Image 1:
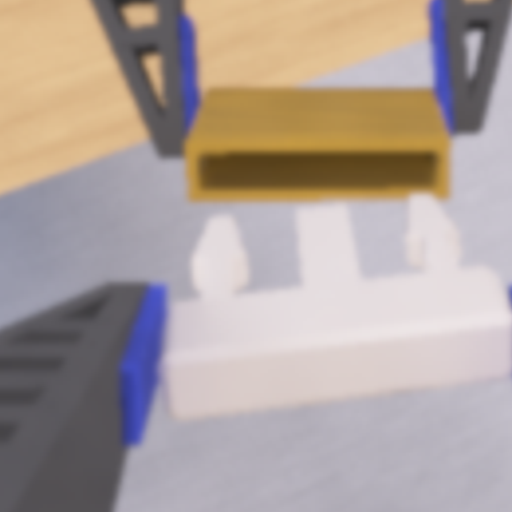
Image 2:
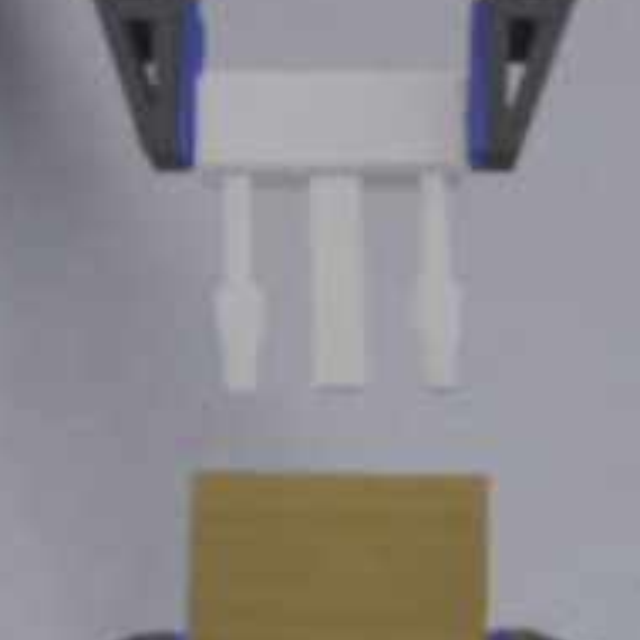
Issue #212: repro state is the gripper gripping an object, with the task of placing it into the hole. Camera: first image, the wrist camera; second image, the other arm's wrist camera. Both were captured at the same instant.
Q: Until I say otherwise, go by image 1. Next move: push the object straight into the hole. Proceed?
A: Not yet. Tilt the object's back end 3° left, pivoting on its leading end. Twist it 5° clockwise, as seen from its back end. Move the object 0.5 mm left and 3.7 mm to the near side. Then guide it straight in.
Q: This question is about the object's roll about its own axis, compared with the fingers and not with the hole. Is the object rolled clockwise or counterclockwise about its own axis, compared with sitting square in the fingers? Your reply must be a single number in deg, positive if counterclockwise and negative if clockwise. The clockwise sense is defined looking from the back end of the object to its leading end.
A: 6
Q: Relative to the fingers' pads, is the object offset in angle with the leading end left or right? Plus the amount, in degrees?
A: Left, 3°
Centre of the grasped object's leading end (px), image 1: (322, 222)
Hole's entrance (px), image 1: (319, 170)
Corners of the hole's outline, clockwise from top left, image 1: (197, 152), (440, 150), (439, 188), (198, 191)
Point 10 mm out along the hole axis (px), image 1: (319, 191)
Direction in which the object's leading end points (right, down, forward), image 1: [-0.13, -0.25, 0.96]
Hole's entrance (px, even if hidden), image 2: (341, 476)
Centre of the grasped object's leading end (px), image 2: (341, 391)
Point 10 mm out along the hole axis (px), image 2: (342, 399)
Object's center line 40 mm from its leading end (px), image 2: (331, 107)
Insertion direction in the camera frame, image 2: [-0.02, 0.99, -0.11]
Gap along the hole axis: 11.7 mm
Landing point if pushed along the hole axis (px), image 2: (339, 478)
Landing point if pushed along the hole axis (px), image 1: (323, 196)
